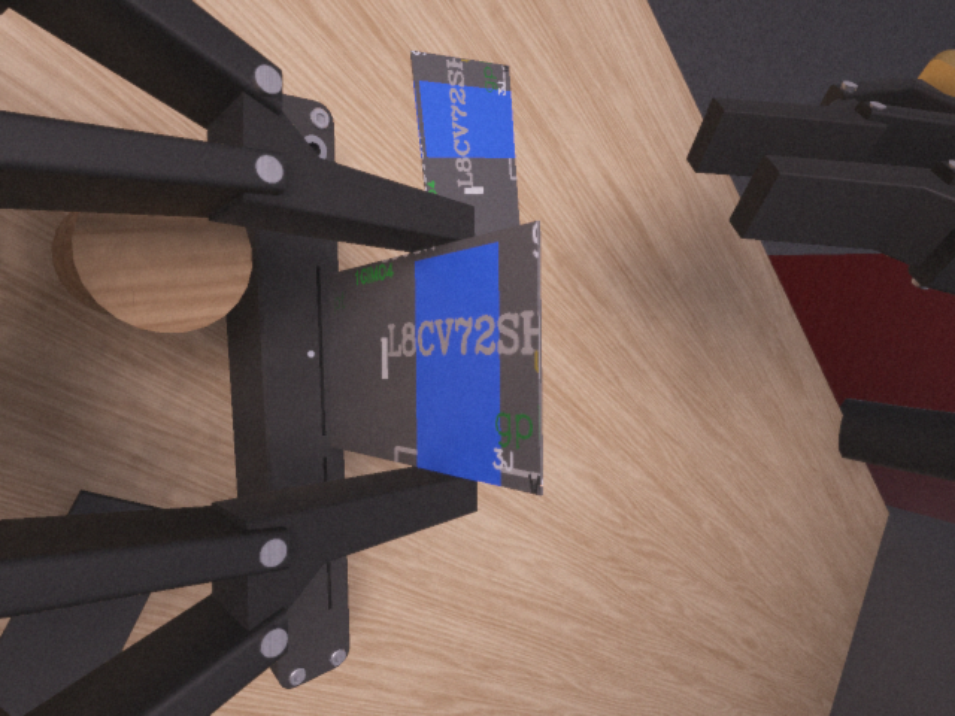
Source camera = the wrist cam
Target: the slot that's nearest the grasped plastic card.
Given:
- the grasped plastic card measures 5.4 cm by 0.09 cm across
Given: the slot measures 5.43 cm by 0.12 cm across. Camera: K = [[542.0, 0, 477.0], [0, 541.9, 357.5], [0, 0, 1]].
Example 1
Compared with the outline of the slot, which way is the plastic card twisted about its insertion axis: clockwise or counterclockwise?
It's twisted clockwise.

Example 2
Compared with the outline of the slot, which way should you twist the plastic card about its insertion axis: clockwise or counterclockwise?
Twist it counterclockwise.

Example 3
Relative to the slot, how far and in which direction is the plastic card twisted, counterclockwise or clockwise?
It's twisted 5° clockwise.

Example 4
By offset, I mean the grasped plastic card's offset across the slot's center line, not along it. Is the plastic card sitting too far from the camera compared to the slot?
Yes

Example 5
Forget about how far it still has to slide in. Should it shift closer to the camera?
Yes

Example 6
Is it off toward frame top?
No

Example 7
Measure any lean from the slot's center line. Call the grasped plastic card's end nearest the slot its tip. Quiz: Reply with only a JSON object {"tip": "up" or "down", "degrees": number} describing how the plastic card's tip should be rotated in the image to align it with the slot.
{"tip": "up", "degrees": 8}

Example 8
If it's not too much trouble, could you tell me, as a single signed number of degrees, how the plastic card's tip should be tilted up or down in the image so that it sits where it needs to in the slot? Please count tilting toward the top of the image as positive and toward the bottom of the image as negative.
+8°

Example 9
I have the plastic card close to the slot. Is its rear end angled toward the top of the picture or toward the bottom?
Top
